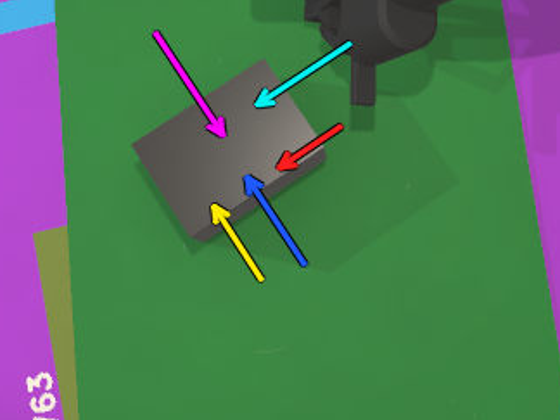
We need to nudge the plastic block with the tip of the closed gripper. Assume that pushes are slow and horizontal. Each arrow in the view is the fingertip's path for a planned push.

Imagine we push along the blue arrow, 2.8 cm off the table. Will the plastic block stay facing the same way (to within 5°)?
Yes
